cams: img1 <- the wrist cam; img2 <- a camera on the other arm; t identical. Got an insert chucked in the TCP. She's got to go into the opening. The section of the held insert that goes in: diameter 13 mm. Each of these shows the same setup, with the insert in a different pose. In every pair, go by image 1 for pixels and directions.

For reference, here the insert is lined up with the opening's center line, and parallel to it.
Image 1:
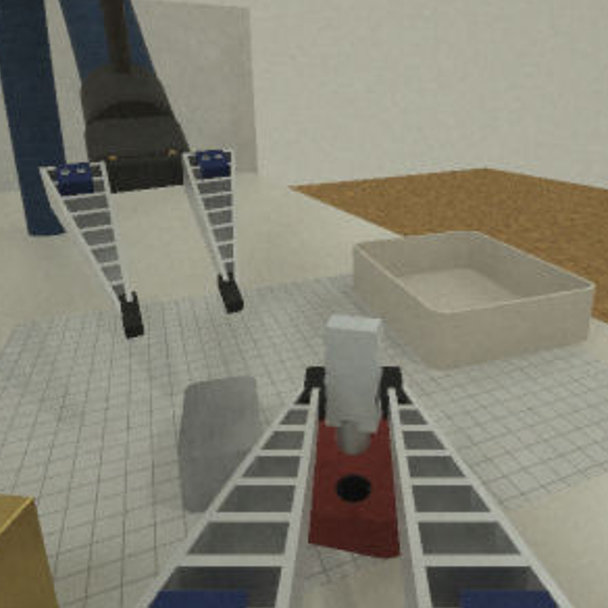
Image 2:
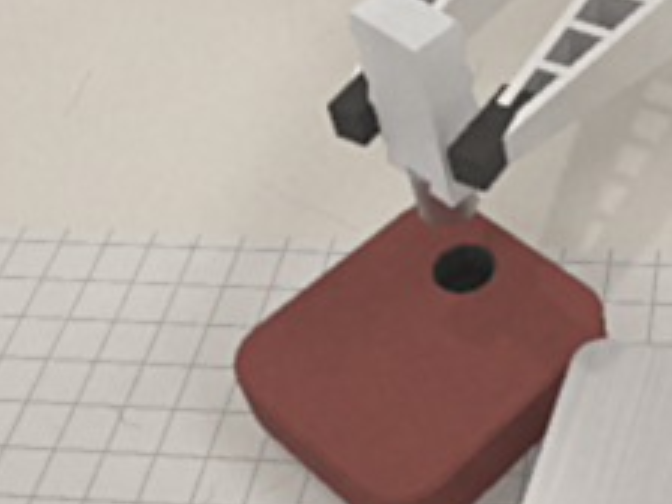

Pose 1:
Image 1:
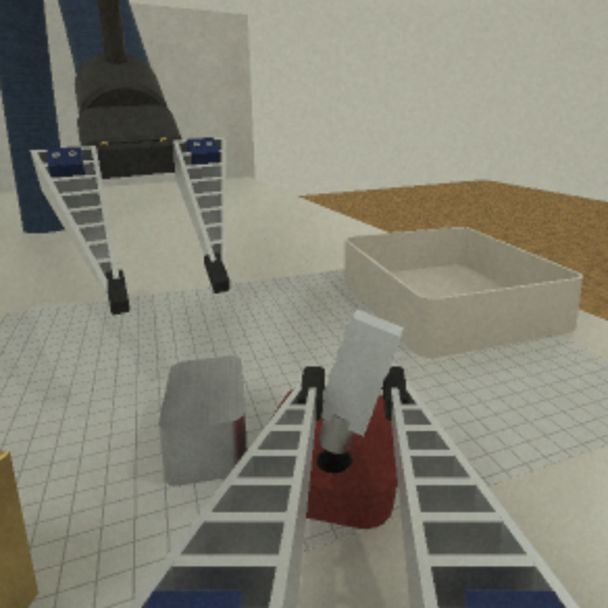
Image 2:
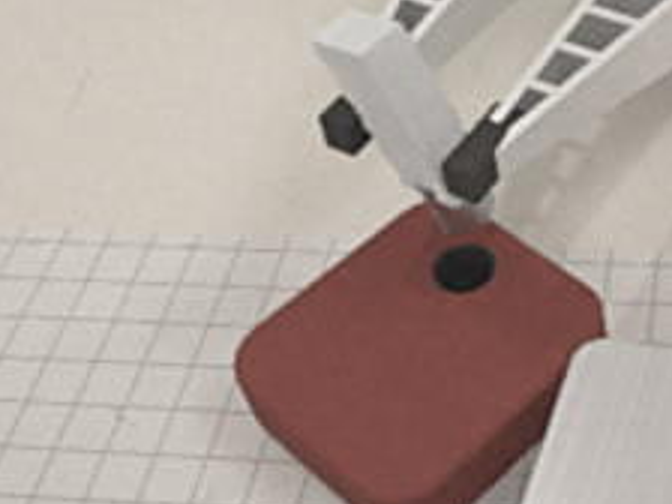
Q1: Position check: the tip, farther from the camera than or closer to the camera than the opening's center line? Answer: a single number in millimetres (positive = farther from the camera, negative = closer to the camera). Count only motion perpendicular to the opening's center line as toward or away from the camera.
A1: -5.4

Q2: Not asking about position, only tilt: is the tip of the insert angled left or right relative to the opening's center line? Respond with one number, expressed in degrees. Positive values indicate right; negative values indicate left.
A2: -19

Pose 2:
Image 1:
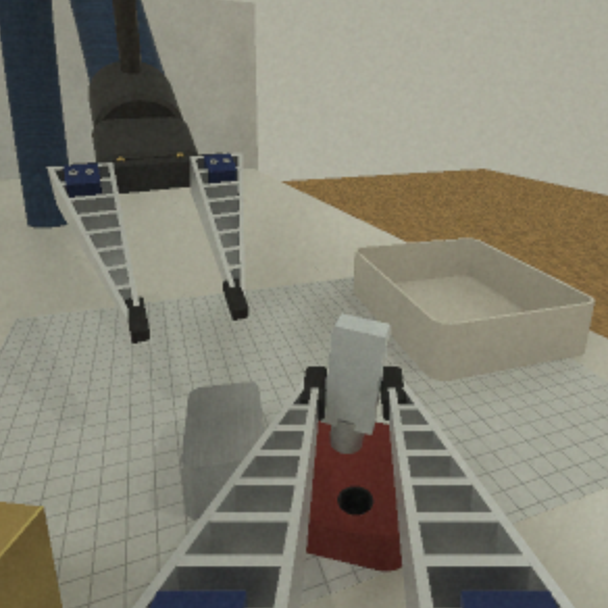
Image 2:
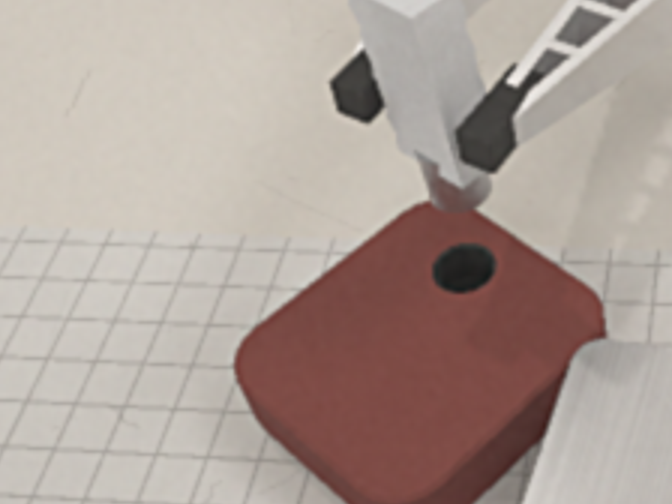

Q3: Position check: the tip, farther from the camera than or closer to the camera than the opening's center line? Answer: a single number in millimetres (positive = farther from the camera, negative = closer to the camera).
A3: 0.2

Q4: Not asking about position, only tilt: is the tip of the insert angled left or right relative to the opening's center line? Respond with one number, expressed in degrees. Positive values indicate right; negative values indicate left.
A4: -5

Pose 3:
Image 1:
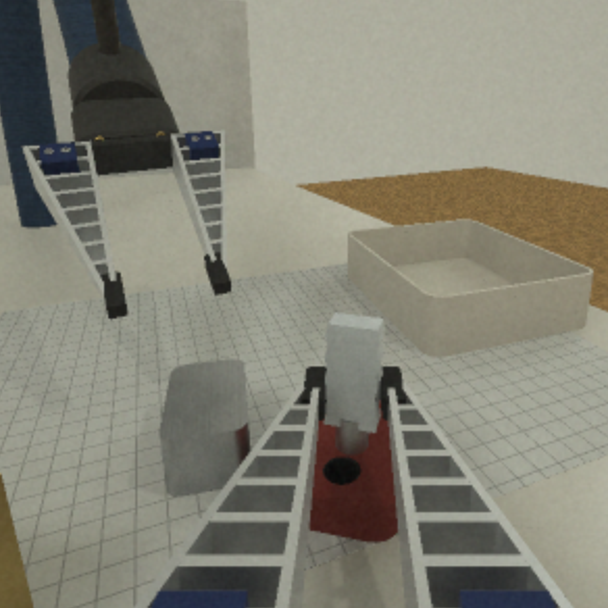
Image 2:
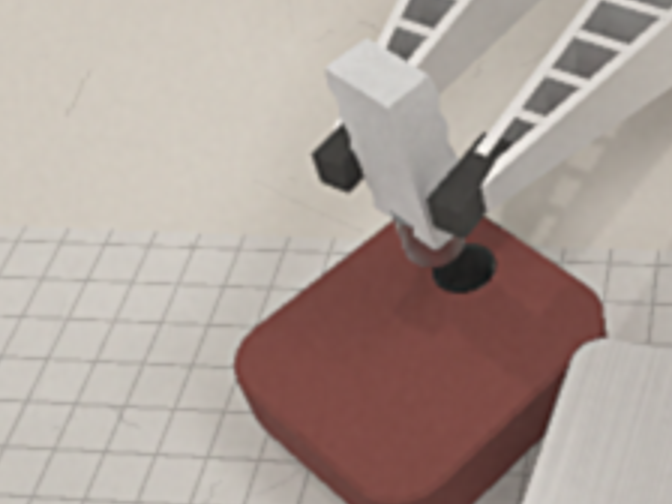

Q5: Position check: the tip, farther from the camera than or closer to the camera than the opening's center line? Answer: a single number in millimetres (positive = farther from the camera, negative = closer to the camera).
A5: 3.0

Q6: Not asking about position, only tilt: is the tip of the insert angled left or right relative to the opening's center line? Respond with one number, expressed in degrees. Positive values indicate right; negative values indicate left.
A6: -2

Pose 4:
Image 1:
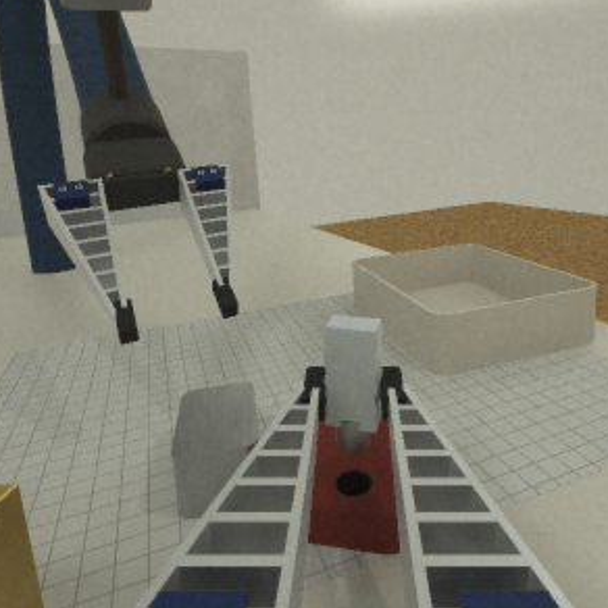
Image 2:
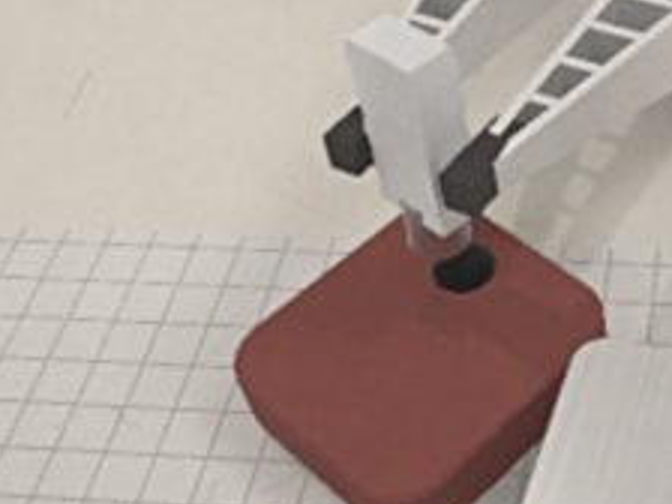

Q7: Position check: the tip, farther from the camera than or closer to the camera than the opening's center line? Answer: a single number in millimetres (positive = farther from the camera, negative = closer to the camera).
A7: 4.2

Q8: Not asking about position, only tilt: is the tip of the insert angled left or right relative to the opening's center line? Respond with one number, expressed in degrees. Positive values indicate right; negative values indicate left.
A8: -3

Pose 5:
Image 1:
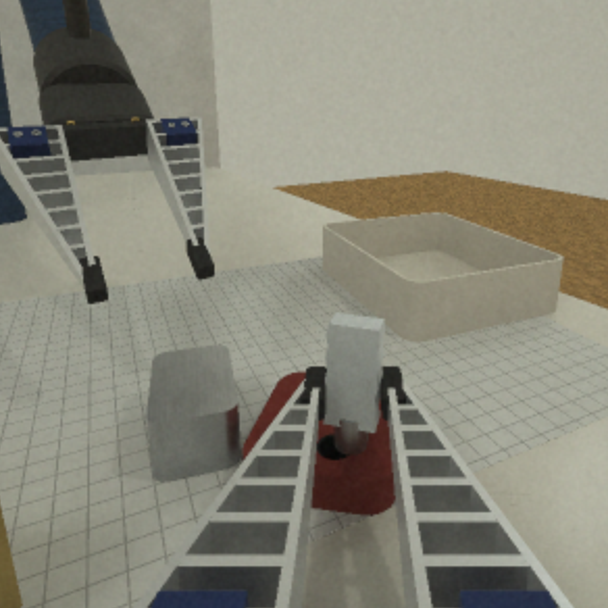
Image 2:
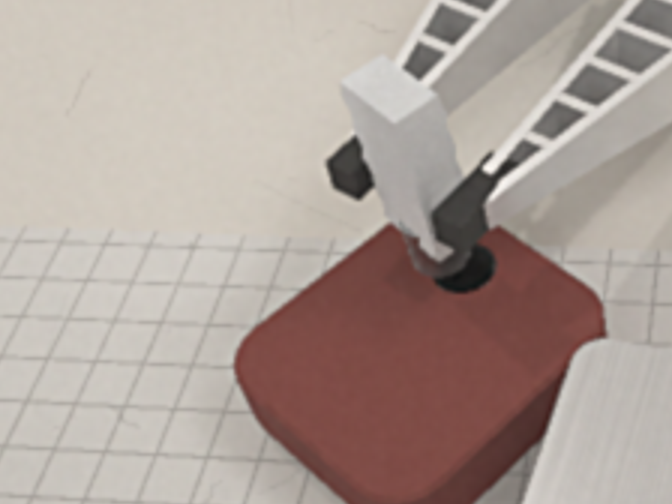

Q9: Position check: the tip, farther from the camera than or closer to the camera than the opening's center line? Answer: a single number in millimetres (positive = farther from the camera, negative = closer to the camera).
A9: 0.2

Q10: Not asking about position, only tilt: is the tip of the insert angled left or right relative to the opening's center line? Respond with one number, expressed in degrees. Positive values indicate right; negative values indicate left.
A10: -2
